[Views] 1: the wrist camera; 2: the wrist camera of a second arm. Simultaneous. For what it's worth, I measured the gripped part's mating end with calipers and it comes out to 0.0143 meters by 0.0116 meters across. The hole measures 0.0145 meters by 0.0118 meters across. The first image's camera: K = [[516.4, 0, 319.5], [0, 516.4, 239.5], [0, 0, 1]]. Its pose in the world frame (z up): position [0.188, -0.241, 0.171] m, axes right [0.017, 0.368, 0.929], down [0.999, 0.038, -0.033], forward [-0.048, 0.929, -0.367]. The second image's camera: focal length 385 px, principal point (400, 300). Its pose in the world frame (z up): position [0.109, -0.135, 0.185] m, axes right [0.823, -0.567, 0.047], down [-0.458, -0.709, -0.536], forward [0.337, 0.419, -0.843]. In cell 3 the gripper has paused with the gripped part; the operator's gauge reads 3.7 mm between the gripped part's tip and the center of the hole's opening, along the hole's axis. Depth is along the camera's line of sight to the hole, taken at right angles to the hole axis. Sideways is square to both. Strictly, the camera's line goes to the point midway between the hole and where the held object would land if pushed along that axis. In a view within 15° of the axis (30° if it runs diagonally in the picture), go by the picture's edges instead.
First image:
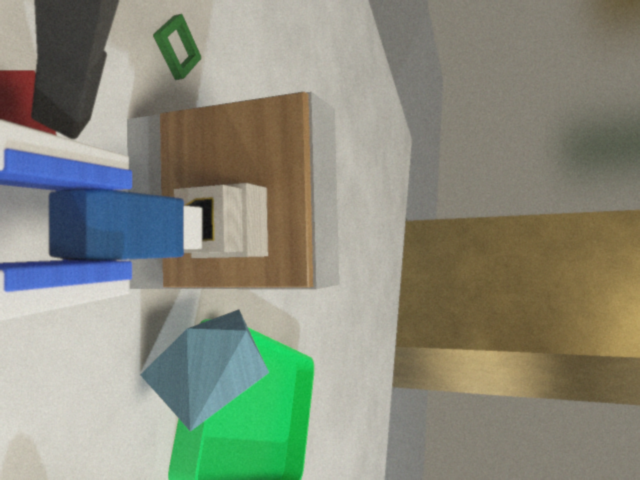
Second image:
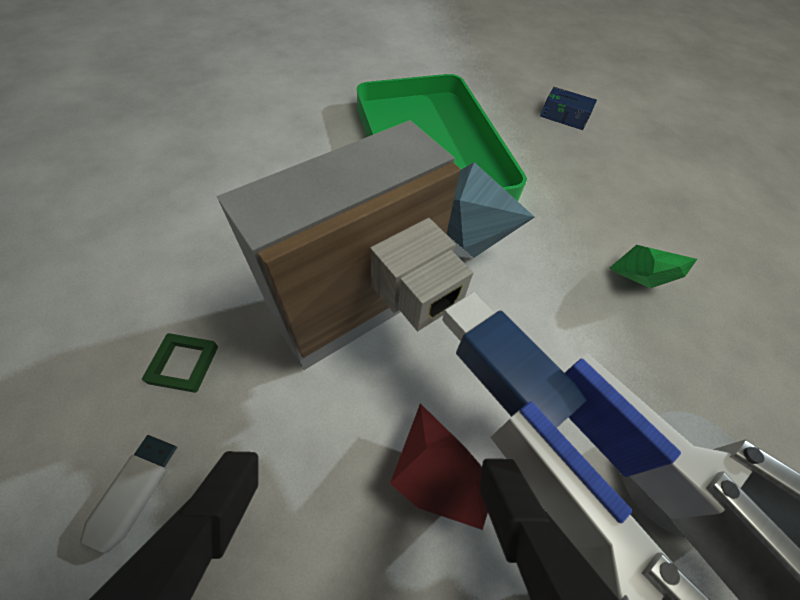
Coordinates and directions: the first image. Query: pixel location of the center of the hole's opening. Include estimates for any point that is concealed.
(198, 219)
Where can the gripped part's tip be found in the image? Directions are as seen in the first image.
(188, 228)
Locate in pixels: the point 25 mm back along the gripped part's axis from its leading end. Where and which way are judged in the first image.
(139, 226)
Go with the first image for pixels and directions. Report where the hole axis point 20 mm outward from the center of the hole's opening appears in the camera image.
(162, 216)
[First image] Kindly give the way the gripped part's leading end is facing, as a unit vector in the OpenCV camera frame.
[0.37, 0.00, 0.93]
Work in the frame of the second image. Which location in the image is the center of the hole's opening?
(444, 303)
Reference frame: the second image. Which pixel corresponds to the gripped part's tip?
(456, 308)
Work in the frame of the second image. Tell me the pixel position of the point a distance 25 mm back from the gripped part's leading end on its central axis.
(502, 358)
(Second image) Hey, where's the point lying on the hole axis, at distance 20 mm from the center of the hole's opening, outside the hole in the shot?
(480, 342)
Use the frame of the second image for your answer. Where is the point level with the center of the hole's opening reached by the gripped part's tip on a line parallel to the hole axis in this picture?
(450, 301)
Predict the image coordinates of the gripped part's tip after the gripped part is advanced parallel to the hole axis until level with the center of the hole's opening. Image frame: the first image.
(194, 228)
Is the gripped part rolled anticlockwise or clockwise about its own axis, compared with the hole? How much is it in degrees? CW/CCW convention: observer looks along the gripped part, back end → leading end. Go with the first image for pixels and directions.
clockwise, 2 degrees
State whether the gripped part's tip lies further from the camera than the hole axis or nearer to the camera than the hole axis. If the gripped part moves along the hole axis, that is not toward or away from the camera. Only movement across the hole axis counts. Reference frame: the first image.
further
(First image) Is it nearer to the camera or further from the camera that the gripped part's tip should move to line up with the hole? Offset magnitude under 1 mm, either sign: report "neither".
nearer
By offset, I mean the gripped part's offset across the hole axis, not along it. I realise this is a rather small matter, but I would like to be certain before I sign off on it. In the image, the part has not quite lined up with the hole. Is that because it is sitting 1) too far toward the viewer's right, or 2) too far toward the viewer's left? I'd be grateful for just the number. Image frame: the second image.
1
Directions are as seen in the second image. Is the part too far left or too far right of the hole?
right
